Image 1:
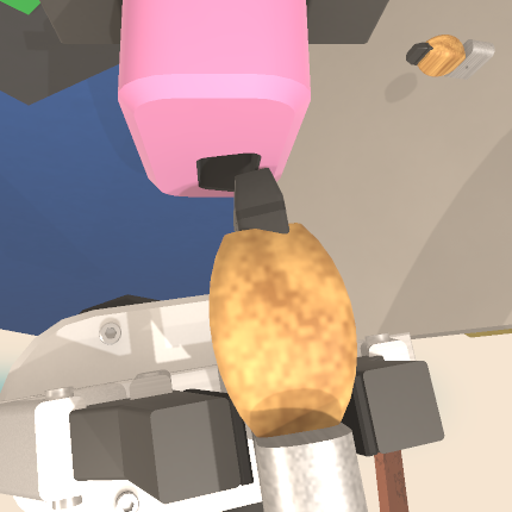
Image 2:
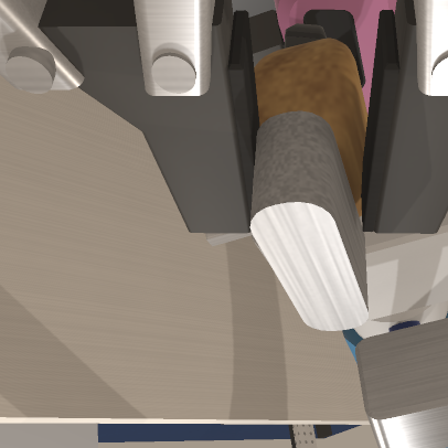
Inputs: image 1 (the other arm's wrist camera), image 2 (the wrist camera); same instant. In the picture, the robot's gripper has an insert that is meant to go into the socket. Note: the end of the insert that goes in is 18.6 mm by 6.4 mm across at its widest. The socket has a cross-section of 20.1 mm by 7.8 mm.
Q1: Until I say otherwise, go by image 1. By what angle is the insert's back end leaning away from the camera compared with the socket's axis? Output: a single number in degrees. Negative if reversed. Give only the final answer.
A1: 1

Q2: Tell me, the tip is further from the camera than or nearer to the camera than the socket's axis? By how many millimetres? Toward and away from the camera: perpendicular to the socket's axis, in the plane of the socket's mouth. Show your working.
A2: Image 1: tip at (250, 182), socket at (227, 174)
Image 2: tip at (317, 55), socket at (337, 57)
Let g be the gap along the axis, d the offset away from image 1's camera, and s the offset to the right in image 1
s ≈ 3.3 mm
In image 1 it looks 1.1 mm out along the axis: 0.96 g + 0.27 d - 0.01 s = 1.1
In image 2 it looks -1.5 mm out along the axis: 0.59 g - 0.81 d + 0.01 s = -1.5
Solving: g = 0.5 mm, d = 2.3 mm
Final answer: Further, 2.3 mm

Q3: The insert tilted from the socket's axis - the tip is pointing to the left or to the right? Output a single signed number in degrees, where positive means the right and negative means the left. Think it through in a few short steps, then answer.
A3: Tip at (250, 182)
30 mm back along its center line: (289, 401)
If it were straight, that would be at (254, 404)
The difference has a component of 34.8 px to the right
At about 7.65 px/mm, that's 34.8 / 7.65 = 4.5 mm
Its back end leans asin(4.5 / 30) = 9° that way, so its tip points to the left
Final answer: -9

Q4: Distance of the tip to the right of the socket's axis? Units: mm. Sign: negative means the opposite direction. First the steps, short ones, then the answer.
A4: Tip at (250, 182), socket at (227, 174)
Gap along the axis ≈ 0.5 mm
Pushed straight in, it lands at (250, 179)
Its miss has a component of 23.2 px to the right
Scale that way ≈ 6.94 px/mm
Offset = 23.2 / 6.94 = 3.3 mm
Final answer: 3.3

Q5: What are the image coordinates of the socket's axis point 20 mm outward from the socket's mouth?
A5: (228, 320)

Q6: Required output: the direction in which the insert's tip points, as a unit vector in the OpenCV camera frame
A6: [-0.15, -0.94, 0.29]

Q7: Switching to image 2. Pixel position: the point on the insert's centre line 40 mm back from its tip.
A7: (316, 233)

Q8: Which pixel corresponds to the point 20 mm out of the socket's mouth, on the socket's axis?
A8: (357, 133)

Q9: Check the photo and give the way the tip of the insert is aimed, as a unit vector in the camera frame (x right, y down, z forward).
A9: [0.01, -0.89, 0.46]

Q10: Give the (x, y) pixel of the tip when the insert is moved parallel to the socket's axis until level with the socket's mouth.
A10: (316, 53)
